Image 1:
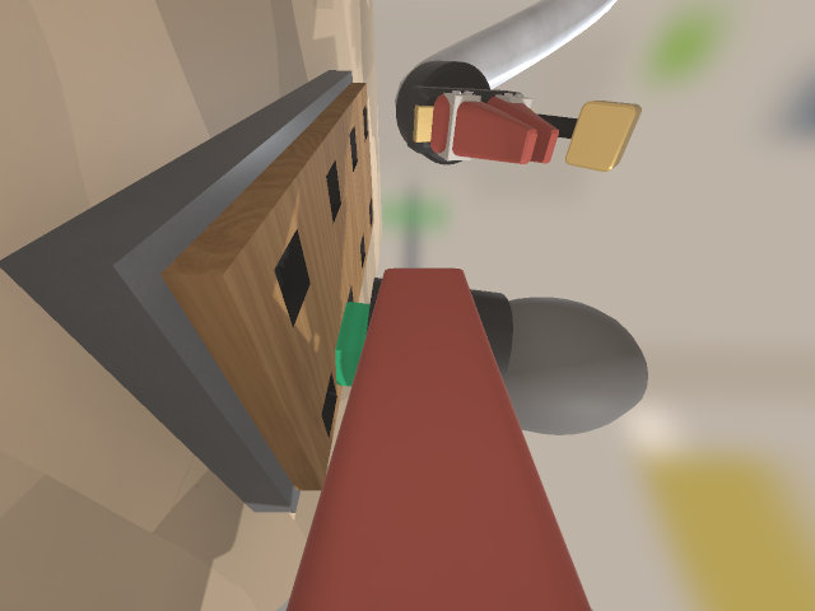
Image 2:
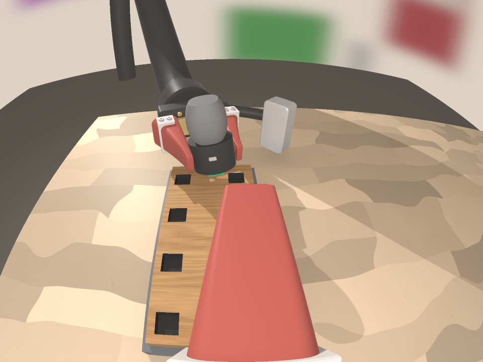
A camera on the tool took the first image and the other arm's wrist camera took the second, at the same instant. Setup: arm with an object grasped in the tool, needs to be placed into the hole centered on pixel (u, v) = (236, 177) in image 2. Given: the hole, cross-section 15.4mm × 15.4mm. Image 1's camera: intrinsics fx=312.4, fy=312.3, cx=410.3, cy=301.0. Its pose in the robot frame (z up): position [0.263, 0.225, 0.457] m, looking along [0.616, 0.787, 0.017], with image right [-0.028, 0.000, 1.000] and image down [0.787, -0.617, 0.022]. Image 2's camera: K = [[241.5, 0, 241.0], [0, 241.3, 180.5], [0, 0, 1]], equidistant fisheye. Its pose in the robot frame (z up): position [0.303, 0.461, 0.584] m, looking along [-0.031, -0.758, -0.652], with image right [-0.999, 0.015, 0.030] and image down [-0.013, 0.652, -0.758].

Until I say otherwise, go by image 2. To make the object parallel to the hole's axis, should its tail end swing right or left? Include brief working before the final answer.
Tip at (216, 170)
50 mm back along its center line: (207, 124)
If it were straight, that would be at (214, 124)
The difference has a component of 7.1 px left
At about 1.19 px/mm, that's 7.1 / 1.19 = 6.0 mm
Its tail end leans asin(6.0 / 50) = 7° that way, so its tip points right
So: right
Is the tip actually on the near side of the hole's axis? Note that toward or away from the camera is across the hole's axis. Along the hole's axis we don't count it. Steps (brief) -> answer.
Image 2: tip at (216, 170), hole at (236, 177)
Image 1: tip at (341, 343), hole at (295, 277)
Let g be the gap along the axis, d the offset away from image 2's camera, and s the offset to the right in image 2
s ≈ -19.2 mm
In image 2 it looks 6.2 mm out along the axis: 0.77 g + 0.64 d + 0.03 s = 6.2
In image 1 it looks 10.9 mm out along the axis: 0.94 g - 0.27 d - 0.2 s = 10.9
Solving: g = 7.8 mm, d = 1.2 mm
So: no
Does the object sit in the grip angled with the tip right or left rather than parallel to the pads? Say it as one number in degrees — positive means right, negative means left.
8
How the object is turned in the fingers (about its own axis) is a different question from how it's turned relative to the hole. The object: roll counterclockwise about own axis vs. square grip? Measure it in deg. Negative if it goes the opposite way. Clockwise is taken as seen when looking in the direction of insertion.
-16
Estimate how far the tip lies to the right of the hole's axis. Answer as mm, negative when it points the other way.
-19.2
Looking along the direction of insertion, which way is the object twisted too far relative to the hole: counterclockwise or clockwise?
counterclockwise
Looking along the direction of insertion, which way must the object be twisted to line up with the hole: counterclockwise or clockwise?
clockwise
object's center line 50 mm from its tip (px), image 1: (530, 362)
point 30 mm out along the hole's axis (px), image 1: (434, 280)
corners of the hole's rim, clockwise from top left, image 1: (297, 227), (310, 283), (293, 328), (274, 269)
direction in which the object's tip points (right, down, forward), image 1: [-0.99, -0.12, -0.09]
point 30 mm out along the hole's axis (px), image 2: (236, 152)
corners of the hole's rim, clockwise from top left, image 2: (228, 173), (243, 172), (244, 182), (228, 183)
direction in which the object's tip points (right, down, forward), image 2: [0.09, 0.75, 0.65]
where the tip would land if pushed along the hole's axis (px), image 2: (216, 177)
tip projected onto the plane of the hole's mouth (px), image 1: (309, 342)
